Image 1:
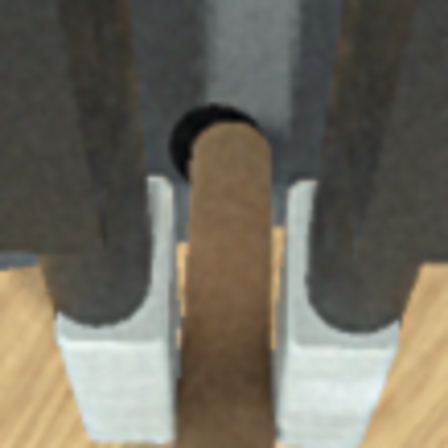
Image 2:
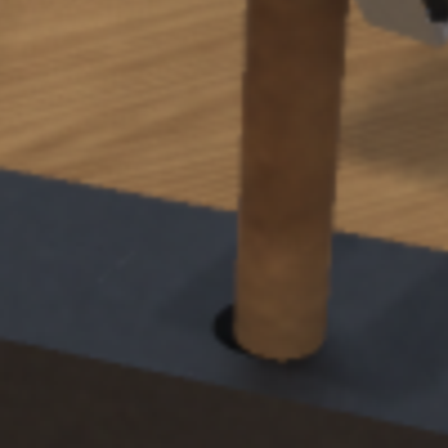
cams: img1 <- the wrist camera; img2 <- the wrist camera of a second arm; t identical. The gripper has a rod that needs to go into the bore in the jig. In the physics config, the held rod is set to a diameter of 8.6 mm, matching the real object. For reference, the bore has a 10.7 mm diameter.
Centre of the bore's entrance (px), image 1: (217, 148)
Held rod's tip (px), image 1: (232, 157)
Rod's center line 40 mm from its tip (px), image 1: (225, 388)
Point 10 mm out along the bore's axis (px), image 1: (209, 191)
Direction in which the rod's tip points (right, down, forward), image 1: [0.02, -0.64, 0.77]
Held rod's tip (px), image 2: (279, 330)
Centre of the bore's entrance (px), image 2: (268, 326)
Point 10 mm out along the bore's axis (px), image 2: (271, 235)
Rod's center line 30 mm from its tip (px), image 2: (294, 50)
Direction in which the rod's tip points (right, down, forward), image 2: [-0.03, 0.82, 0.57]
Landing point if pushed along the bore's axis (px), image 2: (279, 335)
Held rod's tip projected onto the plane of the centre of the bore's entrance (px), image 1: (232, 155)

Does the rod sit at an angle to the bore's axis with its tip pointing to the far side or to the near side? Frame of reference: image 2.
Far side
